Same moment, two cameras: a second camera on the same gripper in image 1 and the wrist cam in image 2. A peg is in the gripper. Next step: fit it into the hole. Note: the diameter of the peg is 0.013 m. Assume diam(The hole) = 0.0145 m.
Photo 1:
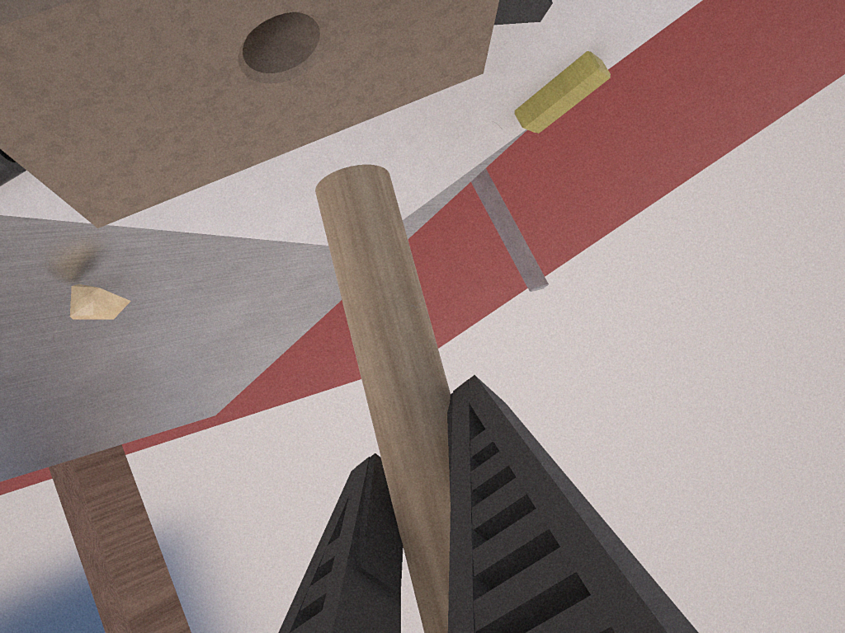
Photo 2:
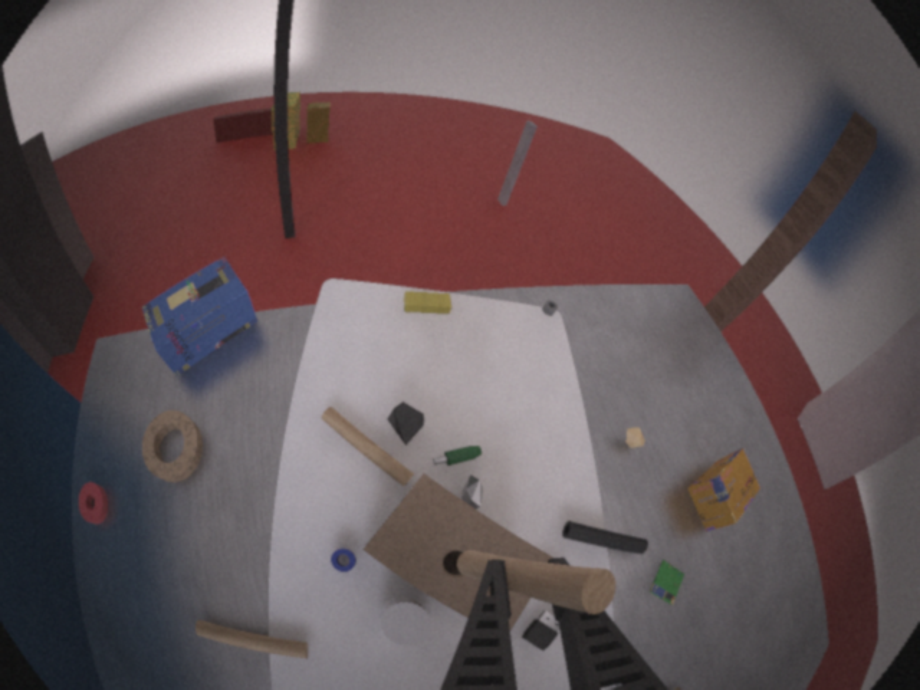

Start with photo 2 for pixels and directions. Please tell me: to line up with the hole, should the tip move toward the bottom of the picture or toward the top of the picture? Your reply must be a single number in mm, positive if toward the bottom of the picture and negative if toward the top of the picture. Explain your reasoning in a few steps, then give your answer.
Tip at (470, 563), hole at (456, 562)
Gap along the axis ≈ 28.2 mm
Pushed straight in, it lands at (456, 561)
Its miss has a component of 1.6 px toward the top of the picture
Scale that way ≈ 1.72 px/mm
Offset = 1.6 / 1.72 = 0.9 mm
Final answer: 0.9
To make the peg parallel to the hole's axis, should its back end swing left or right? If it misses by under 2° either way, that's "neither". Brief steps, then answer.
Tip at (470, 563)
50 mm back along its center line: (530, 578)
If it were straight, that would be at (509, 567)
The difference has a component of 21.5 px right
At about 2.76 px/mm, that's 21.5 / 2.76 = 7.8 mm
Its back end leans asin(7.8 / 50) = 9° that way, so its tip points left
Final answer: Left
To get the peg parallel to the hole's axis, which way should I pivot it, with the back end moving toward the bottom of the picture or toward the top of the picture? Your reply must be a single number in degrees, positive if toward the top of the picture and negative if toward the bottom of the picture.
6
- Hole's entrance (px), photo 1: (284, 49)
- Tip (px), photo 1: (353, 184)
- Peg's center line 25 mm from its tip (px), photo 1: (389, 323)
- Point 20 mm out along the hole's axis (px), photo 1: (330, 142)
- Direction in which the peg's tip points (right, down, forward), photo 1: [-0.26, -0.94, 0.21]
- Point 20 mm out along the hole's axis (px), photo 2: (465, 564)
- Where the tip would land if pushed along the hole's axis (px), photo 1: (287, 52)
